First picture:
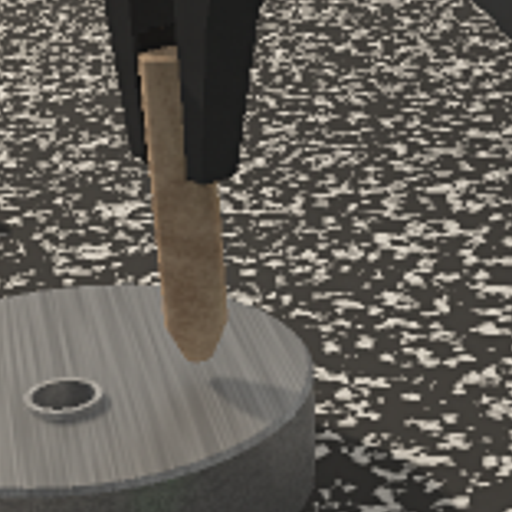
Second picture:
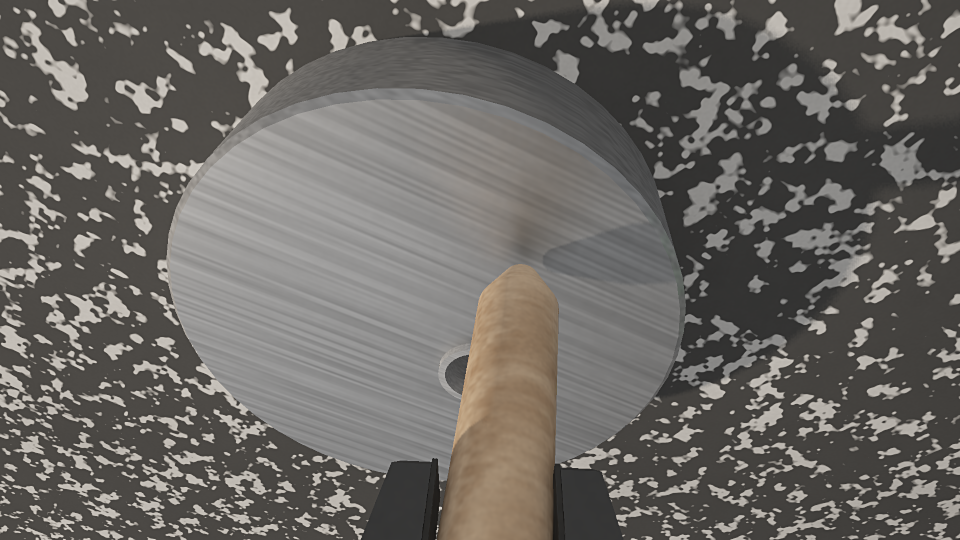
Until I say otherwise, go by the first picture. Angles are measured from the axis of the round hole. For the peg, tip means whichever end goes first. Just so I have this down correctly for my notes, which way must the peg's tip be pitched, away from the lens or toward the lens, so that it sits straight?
Away

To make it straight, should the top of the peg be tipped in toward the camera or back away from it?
It should be tipped 2 degrees in toward the camera.

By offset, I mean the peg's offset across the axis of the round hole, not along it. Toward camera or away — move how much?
7.5 mm toward the camera.

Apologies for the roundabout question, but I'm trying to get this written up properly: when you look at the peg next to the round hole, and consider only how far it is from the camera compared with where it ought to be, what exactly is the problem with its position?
It's too far from the camera

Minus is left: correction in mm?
-27.2 mm

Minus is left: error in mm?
27.2 mm

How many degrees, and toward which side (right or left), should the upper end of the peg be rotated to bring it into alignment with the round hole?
2° to the right
